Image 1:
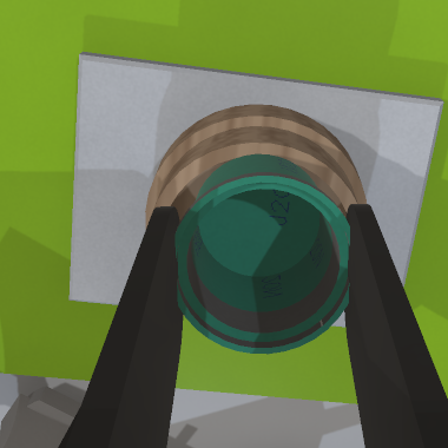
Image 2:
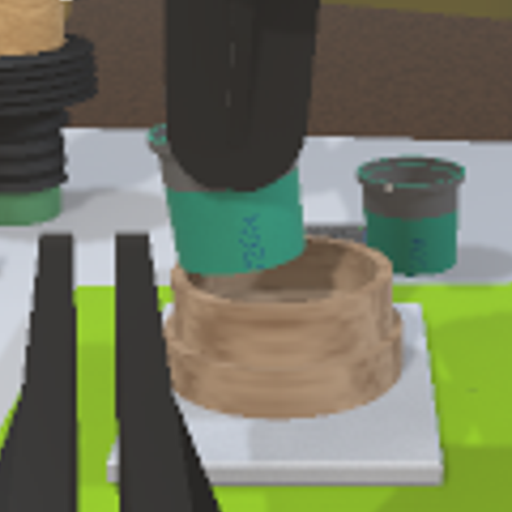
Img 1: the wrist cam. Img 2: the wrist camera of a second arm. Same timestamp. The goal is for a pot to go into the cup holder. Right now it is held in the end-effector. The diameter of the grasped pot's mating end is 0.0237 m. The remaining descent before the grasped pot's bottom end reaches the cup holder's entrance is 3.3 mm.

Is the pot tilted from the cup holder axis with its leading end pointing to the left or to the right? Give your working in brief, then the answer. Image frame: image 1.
Leading end at [259, 218]
20 mm back along its center line: [263, 257]
If it were straight, that would be at [259, 269]
The difference has a component of 4.1 px to the right
At about 6.54 px/mm, that's 4.1 / 6.54 = 0.6 mm
Its back end leans asin(0.6 / 20) = 2° that way, so its leading end points to the left
=> left
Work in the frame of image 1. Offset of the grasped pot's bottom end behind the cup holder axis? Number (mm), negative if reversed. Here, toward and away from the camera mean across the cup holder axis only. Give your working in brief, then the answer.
Image 1: leading end at [259, 218], cup holder at [257, 246]
Image 2: leading end at [241, 253], cup holder at [281, 269]
Let g be the gap along the axis, d the offset away from image 1's camera, and s the offset to the right in image 1
s ≈ 0.3 mm
In image 1 it looks -5.1 mm out along the axis: 0.43 g + 0.9 d = -5.1
In image 2 it looks 3.1 mm out along the axis: 0.94 g + 0.02 d + 0.33 s = 3.1
Solving: g = 3.3 mm, d = -7.3 mm
=> -7.3
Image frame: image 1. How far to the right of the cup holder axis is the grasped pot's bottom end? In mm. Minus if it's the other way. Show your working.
Leading end at [259, 218], cup holder at [257, 246]
Gap along the axis ≈ 3.3 mm
Pushed straight in, it lands at [259, 211]
Its miss has a component of 1.8 px to the right
Scale that way ≈ 5.39 px/mm
Offset = 1.8 / 5.39 = 0.3 mm
=> 0.3
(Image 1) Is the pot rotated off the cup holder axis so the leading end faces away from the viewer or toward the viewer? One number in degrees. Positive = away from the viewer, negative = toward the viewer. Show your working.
If it were straight, the pot would be seen about 23° from end-on
It's seen about 17° from end-on
Its back end leans 23 - 17 = 6° toward the viewer, so its leading end points away from the viewer
=> 6
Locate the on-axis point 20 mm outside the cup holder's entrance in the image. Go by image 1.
[257, 300]
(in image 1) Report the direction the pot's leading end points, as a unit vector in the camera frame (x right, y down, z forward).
[-0.09, -0.24, 0.97]
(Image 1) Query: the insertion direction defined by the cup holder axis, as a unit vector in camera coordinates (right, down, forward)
[-0.05, -0.34, 0.94]
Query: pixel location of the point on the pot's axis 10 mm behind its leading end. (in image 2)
[234, 201]
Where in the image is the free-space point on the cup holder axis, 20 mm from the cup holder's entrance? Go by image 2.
[279, 164]
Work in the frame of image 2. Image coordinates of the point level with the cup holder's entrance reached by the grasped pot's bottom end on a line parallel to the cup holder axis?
[242, 270]
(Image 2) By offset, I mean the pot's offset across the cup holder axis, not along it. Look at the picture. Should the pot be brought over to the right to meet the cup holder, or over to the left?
right
